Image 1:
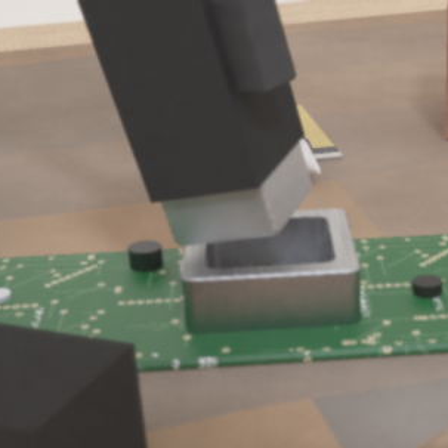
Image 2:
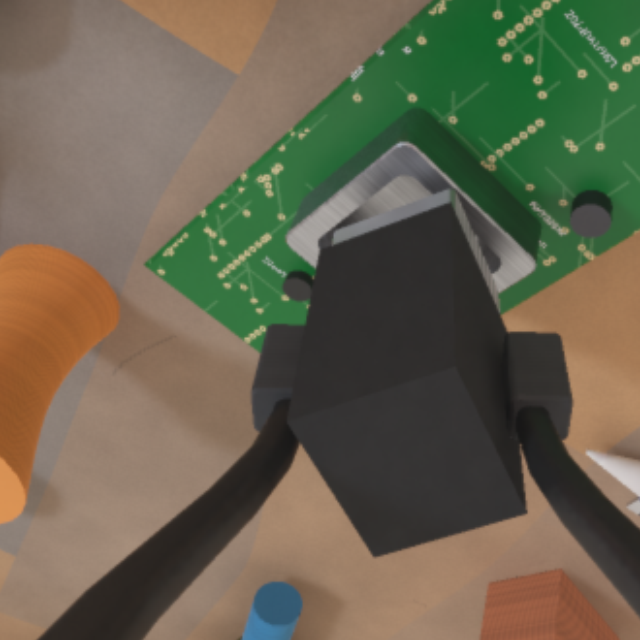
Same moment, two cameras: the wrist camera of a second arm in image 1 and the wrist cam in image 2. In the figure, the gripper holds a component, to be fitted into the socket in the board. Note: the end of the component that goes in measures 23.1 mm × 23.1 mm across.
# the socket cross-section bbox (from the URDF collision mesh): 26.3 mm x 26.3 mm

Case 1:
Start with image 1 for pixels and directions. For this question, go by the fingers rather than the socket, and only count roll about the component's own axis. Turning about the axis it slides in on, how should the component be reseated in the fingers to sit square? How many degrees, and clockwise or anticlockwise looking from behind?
24 degrees clockwise
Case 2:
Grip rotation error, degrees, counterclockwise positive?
+24°
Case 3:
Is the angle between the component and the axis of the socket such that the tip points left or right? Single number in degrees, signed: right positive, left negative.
13
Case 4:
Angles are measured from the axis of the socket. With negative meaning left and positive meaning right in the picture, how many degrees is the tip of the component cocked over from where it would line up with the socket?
13°
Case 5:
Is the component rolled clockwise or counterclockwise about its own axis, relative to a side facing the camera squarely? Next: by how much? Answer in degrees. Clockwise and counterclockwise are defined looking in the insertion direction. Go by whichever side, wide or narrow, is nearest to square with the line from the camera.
clockwise, 28 degrees
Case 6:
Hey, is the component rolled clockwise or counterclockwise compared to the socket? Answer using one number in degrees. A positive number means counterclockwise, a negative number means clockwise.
-22
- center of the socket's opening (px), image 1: (268,241)
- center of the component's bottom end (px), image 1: (246,217)
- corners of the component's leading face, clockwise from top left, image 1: (219,202), (311,189), (276,235), (178,246)
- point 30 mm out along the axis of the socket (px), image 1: (260,97)
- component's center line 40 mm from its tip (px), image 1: (183,24)
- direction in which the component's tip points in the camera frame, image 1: [0.24, 0.84, 0.49]
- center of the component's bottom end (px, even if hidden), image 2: (417,260)
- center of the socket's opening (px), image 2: (408,254)
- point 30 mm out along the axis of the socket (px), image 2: (374,366)
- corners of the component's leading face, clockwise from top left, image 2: (336,230), (451,188), (495,289), (386,326)
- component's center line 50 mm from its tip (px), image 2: (412,440)
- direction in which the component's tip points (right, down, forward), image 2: [-0.01, -0.59, 0.81]
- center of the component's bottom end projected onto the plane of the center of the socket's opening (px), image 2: (423,241)
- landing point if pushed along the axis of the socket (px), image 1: (248,242)
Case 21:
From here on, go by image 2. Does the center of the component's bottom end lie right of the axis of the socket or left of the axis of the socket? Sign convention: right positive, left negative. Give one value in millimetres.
2
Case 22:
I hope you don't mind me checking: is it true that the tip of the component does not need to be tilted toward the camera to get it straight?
No
